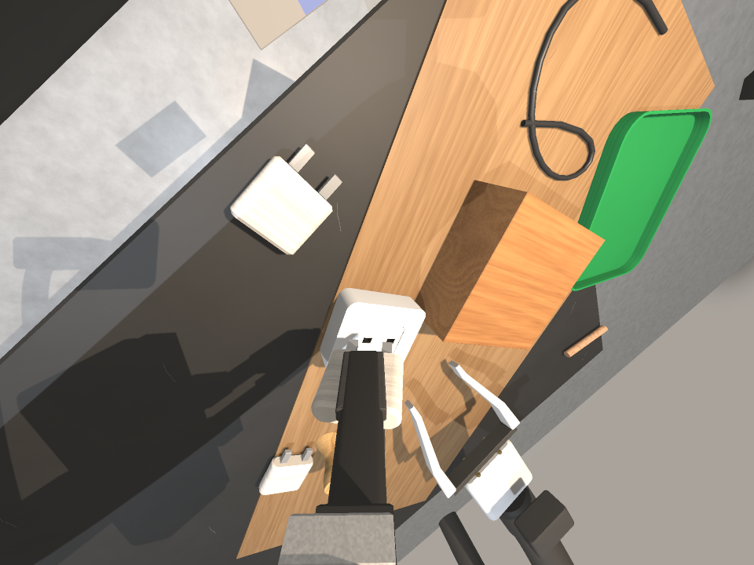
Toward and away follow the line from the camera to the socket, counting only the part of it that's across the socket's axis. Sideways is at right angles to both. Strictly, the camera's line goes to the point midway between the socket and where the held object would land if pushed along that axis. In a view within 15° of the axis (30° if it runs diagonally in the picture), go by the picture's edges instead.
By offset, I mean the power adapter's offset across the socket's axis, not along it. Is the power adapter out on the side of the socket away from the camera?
No
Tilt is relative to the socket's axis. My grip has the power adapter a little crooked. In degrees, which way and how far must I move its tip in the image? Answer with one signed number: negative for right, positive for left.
25°
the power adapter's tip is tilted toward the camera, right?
no
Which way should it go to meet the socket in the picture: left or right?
Right
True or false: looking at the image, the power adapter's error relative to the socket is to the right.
False
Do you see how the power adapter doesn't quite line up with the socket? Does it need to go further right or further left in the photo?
It needs to go further right.
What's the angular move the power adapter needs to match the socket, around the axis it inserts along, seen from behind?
20 degrees clockwise
